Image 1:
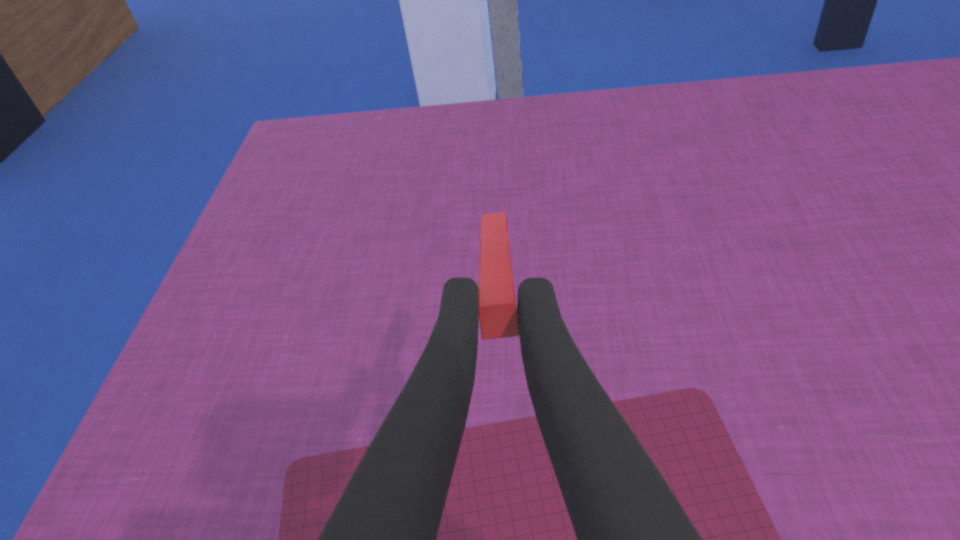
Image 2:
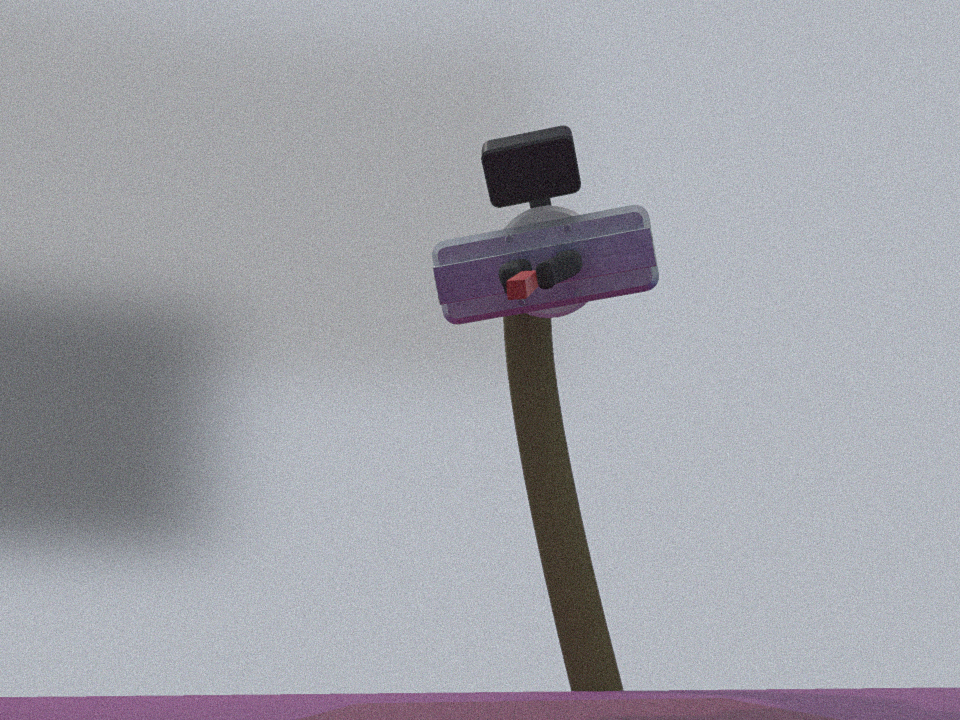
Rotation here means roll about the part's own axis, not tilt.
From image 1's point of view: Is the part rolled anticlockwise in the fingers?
yes
